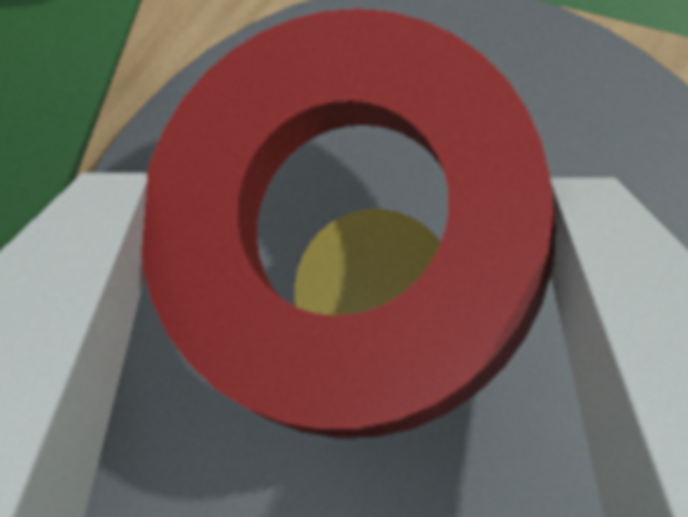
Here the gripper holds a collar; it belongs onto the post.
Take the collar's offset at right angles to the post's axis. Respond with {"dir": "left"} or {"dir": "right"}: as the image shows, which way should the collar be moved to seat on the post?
{"dir": "right"}
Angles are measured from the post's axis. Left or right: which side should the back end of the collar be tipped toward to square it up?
Right
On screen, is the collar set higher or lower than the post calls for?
higher
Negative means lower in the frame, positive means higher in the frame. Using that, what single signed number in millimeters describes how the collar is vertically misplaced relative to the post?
+5 mm
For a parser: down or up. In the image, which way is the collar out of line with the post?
up
